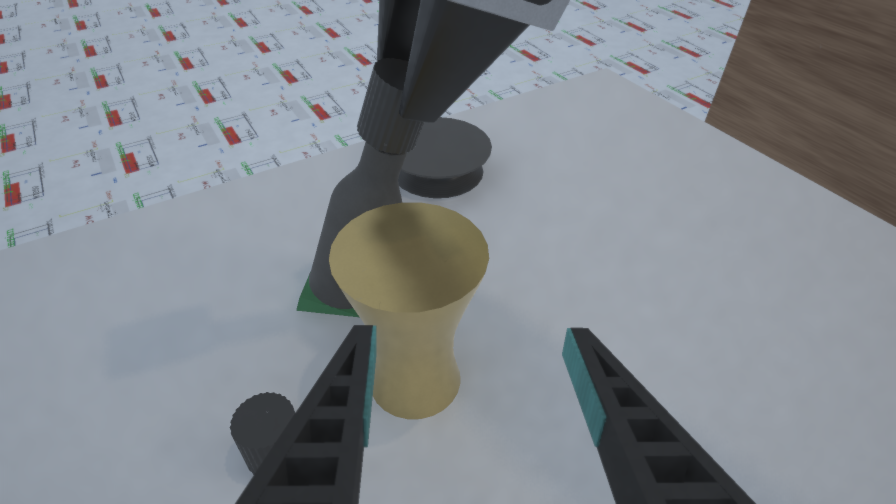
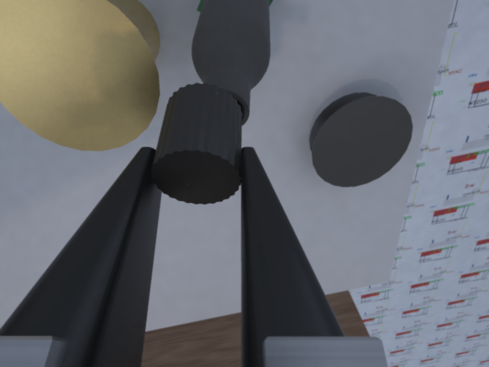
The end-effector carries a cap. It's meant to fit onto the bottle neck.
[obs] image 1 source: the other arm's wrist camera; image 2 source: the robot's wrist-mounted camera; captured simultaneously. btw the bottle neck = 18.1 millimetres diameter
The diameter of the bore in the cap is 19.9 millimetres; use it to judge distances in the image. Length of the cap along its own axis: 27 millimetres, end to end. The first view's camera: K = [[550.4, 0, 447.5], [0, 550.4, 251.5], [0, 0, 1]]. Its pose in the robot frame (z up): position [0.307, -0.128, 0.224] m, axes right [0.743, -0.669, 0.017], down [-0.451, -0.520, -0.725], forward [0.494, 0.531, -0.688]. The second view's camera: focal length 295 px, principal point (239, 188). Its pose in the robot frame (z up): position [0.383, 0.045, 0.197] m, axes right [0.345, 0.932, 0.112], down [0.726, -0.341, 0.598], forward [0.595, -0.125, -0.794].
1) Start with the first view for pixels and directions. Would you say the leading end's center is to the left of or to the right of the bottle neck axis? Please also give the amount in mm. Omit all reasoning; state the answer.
Left, 1.5 mm

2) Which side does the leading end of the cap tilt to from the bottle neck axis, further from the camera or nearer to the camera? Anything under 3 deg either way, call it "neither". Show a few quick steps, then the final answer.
If it were straight, the cap would be seen about 56° from end-on
It's seen about 58° from end-on
Its tail end leans 58 - 56 = 2° further from the camera, so its leading end points nearer to the camera
Final answer: neither

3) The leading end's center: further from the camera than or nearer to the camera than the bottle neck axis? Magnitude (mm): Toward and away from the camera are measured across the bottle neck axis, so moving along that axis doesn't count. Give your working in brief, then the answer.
The first view: leading end at (386, 134), bottle neck at (388, 141)
The second view: leading end at (204, 115), bottle neck at (224, 112)
Let g be the gap along the axis, d the offset away from the first view's camera, and s the offset to the right in the first view
s ≈ -1.5 mm
In the first view it looks 2.2 mm out along the axis: 0.82 g + 0.57 d = 2.2
In the second view it looks -6.2 mm across the axis (right is positive): 0.94 d - 0.34 s = -6.2
Solving: g = 7.6 mm, d = -7.1 mm
Final answer: Nearer, 7.1 mm
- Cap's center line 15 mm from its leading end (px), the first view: (397, 102)
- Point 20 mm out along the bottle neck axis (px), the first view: (401, 101)
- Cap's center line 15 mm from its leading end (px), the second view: (200, 149)
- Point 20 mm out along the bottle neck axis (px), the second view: (219, 153)
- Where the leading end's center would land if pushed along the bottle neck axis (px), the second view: (207, 100)
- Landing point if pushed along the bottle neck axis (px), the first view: (381, 149)
